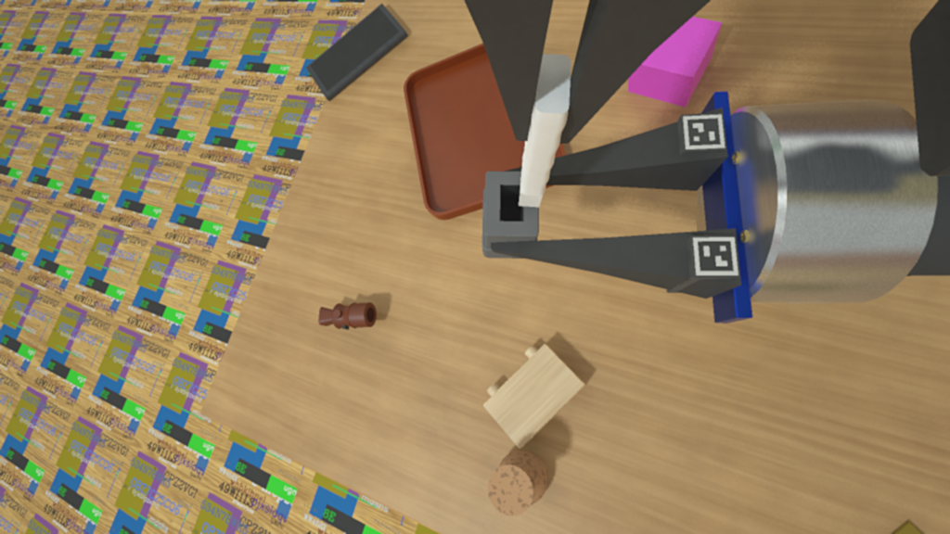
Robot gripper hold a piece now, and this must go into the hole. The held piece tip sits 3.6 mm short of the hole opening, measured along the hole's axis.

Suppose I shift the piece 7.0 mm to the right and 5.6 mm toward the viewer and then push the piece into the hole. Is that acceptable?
Not yet. That move goes the wrong way. Twist the piece 4° anticlockwise, as seen from its rear end. Move the piece 7.0 mm to the left and 5.6 mm toward the viewer. Then slide it straight in.
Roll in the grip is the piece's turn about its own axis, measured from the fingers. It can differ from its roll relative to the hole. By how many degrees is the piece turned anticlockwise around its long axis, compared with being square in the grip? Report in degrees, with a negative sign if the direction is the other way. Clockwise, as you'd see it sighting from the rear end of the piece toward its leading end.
0
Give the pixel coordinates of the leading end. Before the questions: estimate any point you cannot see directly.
x=530, y=190
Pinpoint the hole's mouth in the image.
x=511, y=202
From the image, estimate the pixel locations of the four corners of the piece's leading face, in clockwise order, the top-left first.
x=521, y=174, x=540, y=175, x=538, y=206, x=519, y=205
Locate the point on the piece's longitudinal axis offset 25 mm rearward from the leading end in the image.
x=535, y=165
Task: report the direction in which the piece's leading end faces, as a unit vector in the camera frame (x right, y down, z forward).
[0.04, 0.20, 0.98]
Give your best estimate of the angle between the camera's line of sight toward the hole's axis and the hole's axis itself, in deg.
21°
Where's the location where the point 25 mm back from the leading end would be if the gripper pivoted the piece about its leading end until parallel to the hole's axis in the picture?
x=535, y=164
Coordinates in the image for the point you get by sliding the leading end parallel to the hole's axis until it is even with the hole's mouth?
x=529, y=193
